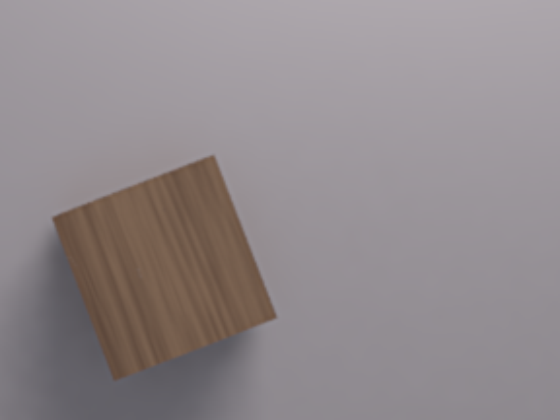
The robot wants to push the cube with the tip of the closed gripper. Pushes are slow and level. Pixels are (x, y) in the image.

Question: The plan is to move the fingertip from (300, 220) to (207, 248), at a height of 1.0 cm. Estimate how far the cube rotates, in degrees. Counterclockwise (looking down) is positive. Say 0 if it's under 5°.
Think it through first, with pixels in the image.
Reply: In the image, it goes mostly left.
The center of mass is at (162, 263).
The push's line passes through the center of mass.
Pushing left, through the center of mass, slides it with almost no turn.
Answer: 0
